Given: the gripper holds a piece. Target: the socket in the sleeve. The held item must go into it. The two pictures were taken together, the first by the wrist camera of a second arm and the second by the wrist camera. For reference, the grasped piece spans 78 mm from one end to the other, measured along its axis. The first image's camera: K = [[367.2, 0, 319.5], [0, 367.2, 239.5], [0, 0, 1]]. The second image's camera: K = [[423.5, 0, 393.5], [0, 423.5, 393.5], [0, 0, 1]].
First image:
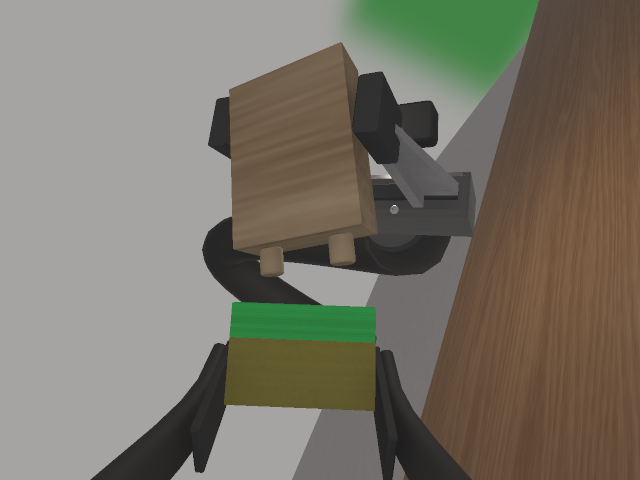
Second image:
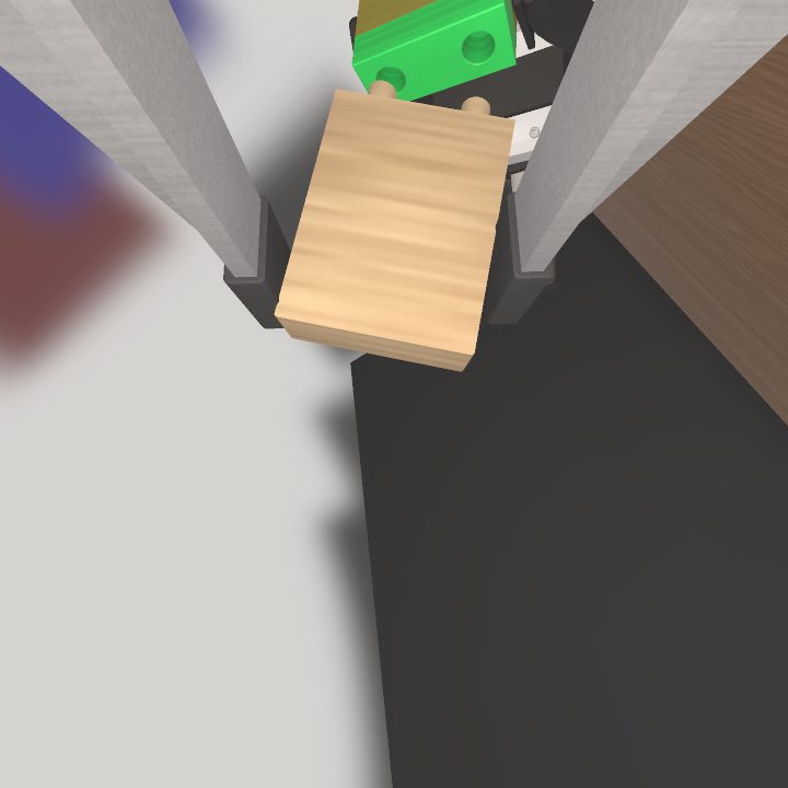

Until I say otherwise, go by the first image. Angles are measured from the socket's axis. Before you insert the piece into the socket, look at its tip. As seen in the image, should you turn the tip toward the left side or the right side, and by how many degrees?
The left side, 7 degrees

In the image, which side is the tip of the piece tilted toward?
Right

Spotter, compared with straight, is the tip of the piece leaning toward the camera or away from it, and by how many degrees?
Toward the camera, 3°

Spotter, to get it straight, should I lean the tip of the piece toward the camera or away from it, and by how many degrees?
Away from the camera, 3°

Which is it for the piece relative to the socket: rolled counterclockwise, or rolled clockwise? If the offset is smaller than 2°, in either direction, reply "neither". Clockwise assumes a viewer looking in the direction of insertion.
Clockwise

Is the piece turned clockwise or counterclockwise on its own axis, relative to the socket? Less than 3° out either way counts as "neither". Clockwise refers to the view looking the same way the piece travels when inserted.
Clockwise

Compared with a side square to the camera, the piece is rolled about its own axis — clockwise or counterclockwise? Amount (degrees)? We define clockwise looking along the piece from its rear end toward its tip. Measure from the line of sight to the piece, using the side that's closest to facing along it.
Clockwise, 27°
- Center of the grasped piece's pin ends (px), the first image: [306, 269]
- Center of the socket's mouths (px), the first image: [305, 305]
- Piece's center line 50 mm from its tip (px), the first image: [297, 141]
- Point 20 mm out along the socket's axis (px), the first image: [307, 248]
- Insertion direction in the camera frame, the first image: [-0.04, 0.98, -0.20]
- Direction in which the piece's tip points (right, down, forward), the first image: [0.08, 0.97, -0.24]
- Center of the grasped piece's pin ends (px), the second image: [429, 100]
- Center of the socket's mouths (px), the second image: [432, 65]
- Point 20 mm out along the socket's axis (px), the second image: [428, 122]
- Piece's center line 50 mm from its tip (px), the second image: [395, 251]
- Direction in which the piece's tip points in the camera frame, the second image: [0.20, -0.96, 0.19]
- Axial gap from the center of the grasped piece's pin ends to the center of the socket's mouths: 12 mm
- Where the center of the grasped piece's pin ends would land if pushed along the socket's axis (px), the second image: [431, 66]
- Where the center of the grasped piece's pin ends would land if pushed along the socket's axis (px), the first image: [304, 305]

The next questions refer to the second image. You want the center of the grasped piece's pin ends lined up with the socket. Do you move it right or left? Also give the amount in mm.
0 mm

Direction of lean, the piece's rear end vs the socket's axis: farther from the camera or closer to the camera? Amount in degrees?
0°
